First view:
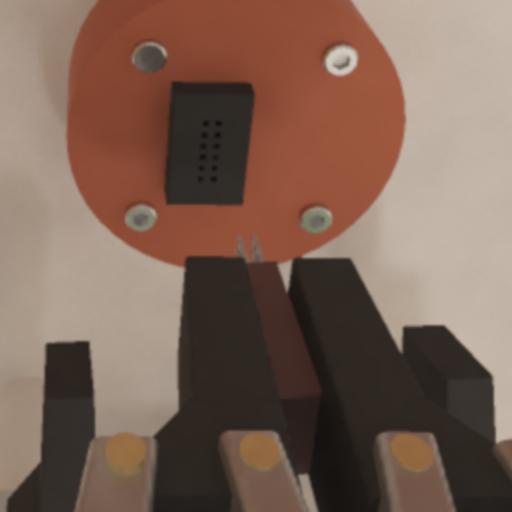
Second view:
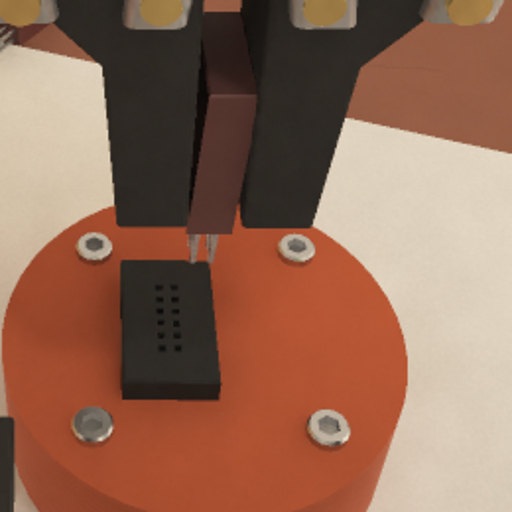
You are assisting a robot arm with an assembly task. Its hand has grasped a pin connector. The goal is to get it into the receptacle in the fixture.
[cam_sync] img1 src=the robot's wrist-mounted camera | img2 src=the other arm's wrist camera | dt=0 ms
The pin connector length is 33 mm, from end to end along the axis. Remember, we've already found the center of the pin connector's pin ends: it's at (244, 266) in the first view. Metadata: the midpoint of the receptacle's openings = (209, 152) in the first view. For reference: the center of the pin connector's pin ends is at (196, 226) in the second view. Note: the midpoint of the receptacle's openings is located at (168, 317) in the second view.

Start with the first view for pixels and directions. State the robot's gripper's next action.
Tilt the pin connector's tail end 3° toward the camera, pivoting on its tip. Roll it 3° clockwise, as seen from its tail end. Shift the pin connector 1.2 mm left and 5.6 mm toward the camera. Then guide it straight in.
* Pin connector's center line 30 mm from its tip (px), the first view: (289, 418)
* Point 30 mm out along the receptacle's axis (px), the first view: (233, 252)
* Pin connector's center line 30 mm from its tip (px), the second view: (223, 70)
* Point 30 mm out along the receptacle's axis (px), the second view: (177, 188)
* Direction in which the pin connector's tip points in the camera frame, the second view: [-0.02, 0.71, 0.70]
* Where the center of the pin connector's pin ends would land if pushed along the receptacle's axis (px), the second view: (186, 342)
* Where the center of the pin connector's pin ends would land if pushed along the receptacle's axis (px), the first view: (221, 174)
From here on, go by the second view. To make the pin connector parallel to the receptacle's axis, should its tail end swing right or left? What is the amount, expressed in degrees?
Left, 3°
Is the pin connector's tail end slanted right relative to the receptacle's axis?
Yes
